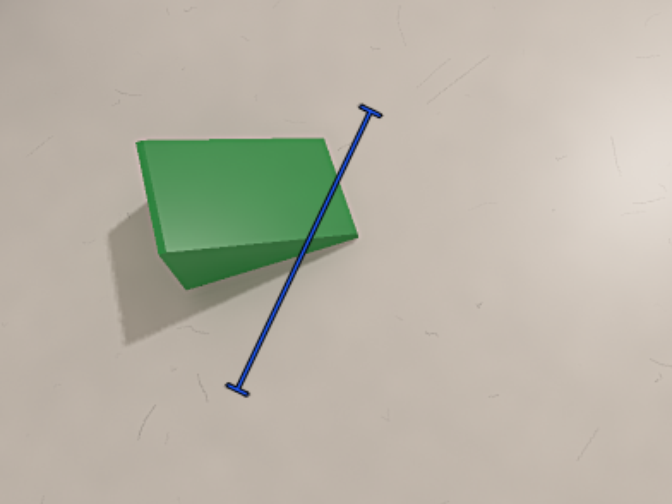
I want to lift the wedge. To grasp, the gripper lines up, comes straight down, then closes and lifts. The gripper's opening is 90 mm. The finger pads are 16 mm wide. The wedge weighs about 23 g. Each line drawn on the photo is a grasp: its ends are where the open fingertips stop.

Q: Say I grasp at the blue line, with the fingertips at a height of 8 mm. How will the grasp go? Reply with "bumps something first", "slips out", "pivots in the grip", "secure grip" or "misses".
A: slips out
